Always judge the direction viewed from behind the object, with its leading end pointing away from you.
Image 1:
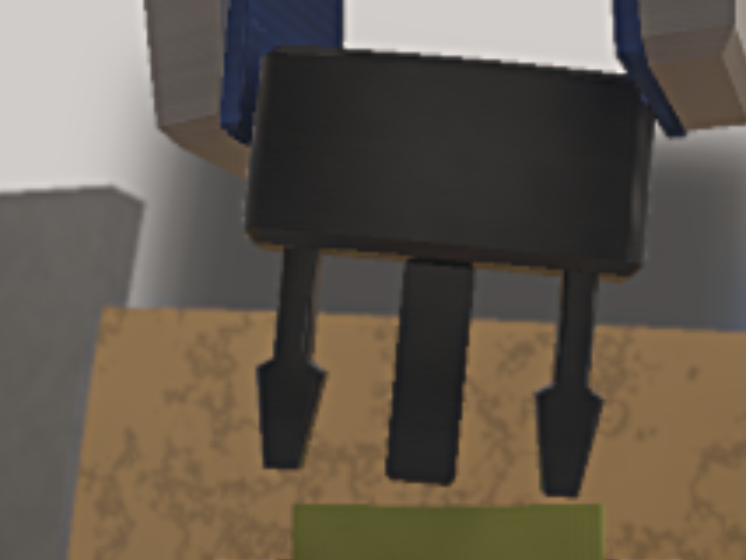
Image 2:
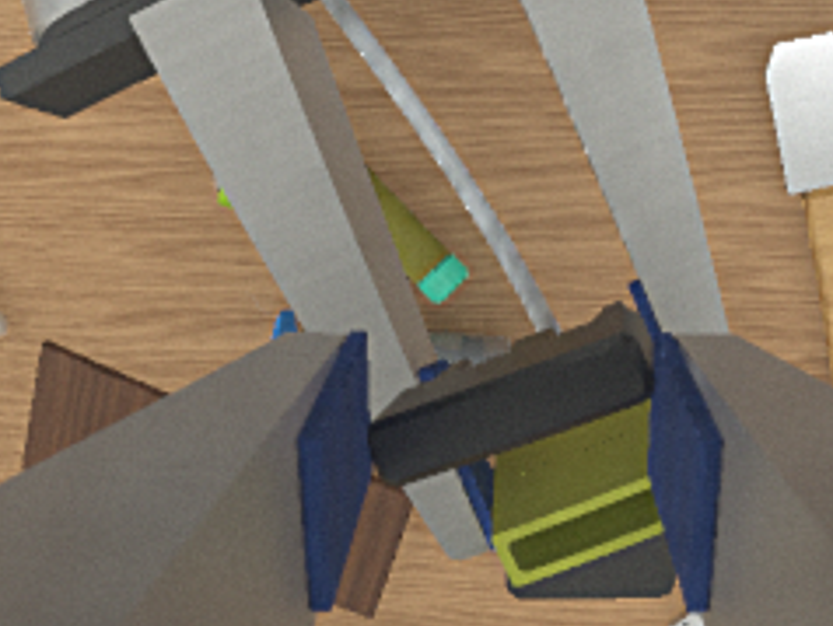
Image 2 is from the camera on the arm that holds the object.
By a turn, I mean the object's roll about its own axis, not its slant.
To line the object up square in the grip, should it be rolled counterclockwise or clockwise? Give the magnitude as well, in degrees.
22° clockwise

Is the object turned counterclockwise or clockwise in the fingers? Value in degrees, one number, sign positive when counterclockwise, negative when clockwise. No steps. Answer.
22
